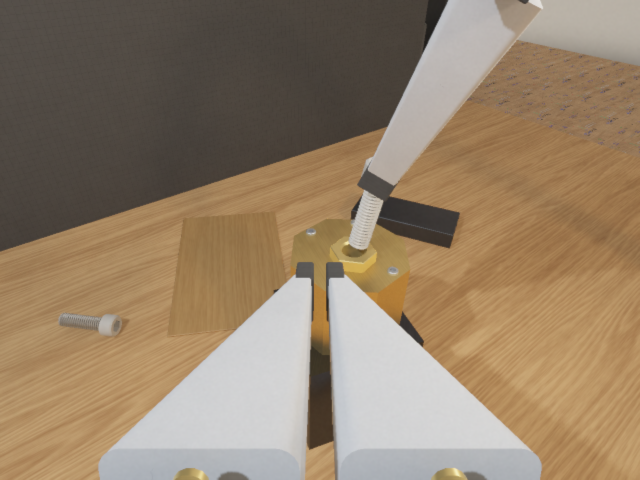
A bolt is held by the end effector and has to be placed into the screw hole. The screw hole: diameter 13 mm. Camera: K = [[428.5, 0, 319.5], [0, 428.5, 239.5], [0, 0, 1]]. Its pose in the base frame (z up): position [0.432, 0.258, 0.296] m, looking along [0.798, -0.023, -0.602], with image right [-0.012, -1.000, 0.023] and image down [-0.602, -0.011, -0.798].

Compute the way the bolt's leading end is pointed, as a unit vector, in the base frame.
[-0.06, 0.19, -0.98]

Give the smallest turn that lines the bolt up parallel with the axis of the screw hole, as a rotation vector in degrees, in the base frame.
[-11, -3, 0]

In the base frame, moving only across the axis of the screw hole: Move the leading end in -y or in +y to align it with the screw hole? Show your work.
Move right ≈ -2.4 mm, along [-0.13, -0.99, 0.00]
Move away from the camera ≈ -1.4 mm, along [0.99, -0.13, 0.00]
y: -2.4 × -0.99 + -1.4 × -0.13 = 2.6 mm
=> +y

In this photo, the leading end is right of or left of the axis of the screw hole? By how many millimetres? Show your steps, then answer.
Leading end at x=358, y=243, screw hole at x=353, y=249
Gap along the axis ≈ 3.0 mm
Pushed straight in, it lands at x=357, y=248
Its miss has a component of 4.2 px right
Scale that way ≈ 1.75 px/mm
Offset = 4.2 / 1.75 = 2.4 mm
=> 2.4 mm right

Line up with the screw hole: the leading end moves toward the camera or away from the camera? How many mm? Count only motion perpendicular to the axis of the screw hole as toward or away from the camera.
1.4 mm toward

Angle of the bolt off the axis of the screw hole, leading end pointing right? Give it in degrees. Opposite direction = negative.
-11

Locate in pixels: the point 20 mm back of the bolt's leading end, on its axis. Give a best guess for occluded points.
x=367, y=214

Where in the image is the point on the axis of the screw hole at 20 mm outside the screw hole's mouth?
x=356, y=220

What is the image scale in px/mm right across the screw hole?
1.8

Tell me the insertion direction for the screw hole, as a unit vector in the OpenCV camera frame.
[-0.02, 0.80, 0.60]
